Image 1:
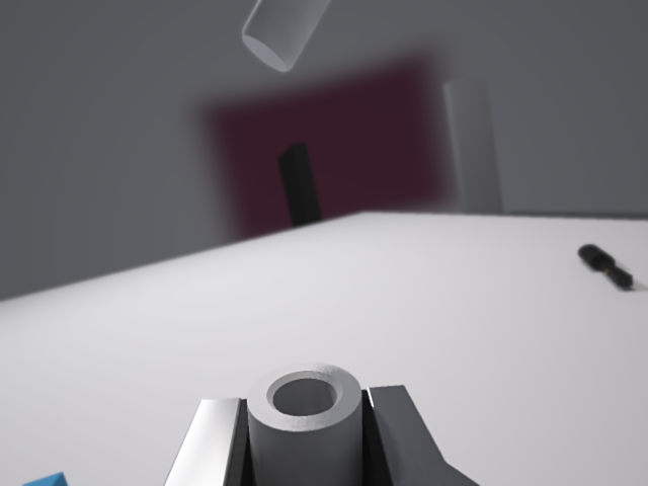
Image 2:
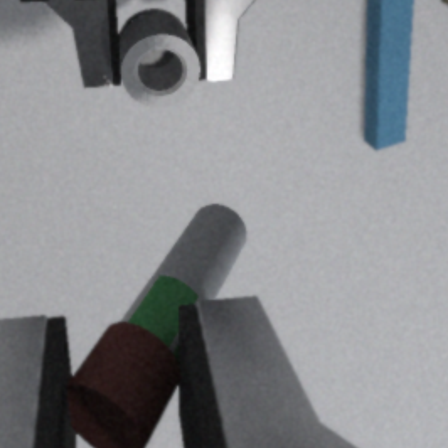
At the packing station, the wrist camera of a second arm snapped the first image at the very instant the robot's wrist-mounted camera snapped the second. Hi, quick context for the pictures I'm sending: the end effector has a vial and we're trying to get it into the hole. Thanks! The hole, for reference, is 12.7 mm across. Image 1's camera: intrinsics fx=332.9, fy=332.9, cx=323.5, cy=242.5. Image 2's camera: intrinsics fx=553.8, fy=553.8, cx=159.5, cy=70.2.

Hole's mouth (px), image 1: [304, 390]
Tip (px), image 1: [265, 54]
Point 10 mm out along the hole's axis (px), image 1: [302, 342]
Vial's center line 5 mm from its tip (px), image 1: [279, 28]
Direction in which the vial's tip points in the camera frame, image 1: [-0.52, 0.85, 0.08]
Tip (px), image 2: [222, 225]
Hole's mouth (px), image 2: [160, 71]
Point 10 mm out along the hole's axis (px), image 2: [164, 87]
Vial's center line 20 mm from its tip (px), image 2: [172, 306]
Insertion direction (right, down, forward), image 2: [-0.10, -0.40, 0.91]
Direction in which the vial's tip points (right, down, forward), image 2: [0.46, -0.38, 0.80]
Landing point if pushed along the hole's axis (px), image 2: [176, 79]
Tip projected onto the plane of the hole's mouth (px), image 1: [283, 384]
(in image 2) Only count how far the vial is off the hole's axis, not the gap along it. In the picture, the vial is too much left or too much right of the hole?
Too much right
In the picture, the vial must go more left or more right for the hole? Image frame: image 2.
More left
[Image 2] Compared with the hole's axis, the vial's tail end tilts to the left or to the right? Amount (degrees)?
32.4 degrees left
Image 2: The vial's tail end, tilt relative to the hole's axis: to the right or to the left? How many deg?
32.4 degrees left
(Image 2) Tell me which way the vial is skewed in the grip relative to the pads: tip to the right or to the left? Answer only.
Right
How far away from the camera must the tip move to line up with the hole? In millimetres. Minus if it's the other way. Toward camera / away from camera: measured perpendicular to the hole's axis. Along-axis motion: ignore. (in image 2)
-3.6
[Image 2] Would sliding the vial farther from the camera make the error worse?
Yes
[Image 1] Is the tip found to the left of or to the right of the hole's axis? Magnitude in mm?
4.2 mm left
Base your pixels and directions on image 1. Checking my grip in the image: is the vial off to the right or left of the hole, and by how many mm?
Left, 4.2 mm
